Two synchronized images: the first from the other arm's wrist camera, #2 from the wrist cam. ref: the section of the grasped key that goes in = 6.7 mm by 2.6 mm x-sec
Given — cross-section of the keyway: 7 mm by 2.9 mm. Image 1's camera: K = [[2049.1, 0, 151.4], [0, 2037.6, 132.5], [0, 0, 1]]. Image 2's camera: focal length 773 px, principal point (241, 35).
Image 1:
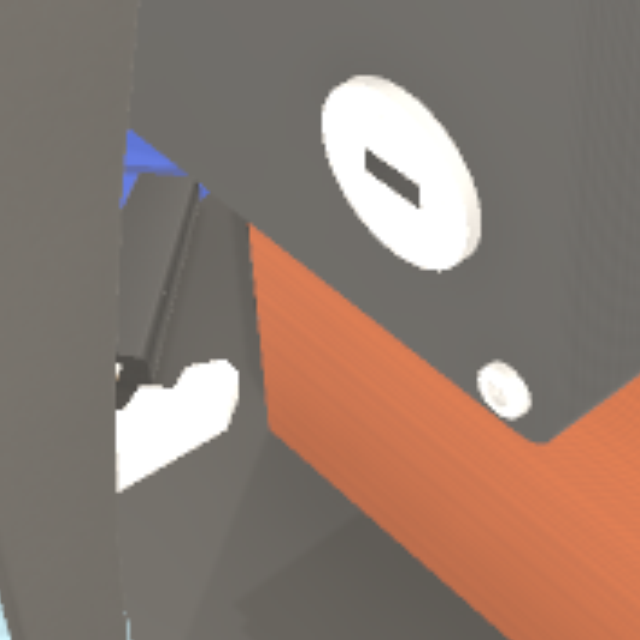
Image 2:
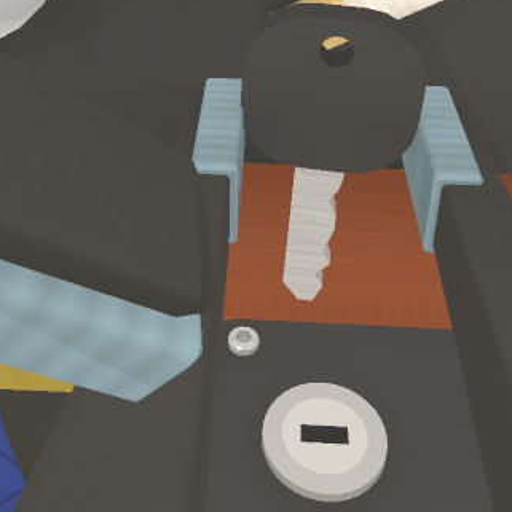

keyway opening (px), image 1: (392, 178)
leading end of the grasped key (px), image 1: (231, 376)
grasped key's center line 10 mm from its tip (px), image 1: (132, 433)
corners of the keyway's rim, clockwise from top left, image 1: (364, 146), (420, 185), (420, 210), (365, 170)
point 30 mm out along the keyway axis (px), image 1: (115, 354)
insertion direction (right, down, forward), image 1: [0.79, -0.46, 0.40]
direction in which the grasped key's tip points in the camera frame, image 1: [0.81, -0.41, 0.41]
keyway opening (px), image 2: (324, 434)
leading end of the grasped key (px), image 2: (305, 292)
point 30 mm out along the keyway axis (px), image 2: (338, 279)
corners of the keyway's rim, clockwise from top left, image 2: (300, 424), (347, 426), (349, 444), (301, 442)
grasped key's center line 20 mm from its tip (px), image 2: (319, 183)
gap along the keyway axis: 22 mm
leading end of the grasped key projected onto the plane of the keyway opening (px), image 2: (297, 398)
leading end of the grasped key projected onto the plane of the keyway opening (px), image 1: (424, 249)

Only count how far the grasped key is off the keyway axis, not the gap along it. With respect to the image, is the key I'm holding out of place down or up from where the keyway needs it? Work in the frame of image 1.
down

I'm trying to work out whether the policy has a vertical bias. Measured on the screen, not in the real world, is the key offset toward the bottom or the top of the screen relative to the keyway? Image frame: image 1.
Bottom

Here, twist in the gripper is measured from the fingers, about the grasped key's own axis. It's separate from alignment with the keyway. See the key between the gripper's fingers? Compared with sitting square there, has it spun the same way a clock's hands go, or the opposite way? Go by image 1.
It has spun the same way as a clock's hands, by 4°.

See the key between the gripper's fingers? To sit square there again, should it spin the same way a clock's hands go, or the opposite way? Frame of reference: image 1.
It should spin the opposite way to a clock's hands, by 4°.

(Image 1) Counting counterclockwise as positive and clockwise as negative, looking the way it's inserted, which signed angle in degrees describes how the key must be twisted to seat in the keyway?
4°

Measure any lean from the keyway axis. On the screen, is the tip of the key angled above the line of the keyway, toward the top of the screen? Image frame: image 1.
No

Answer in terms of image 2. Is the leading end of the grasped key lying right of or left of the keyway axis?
left

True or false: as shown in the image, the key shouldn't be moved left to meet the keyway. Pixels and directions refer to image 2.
True
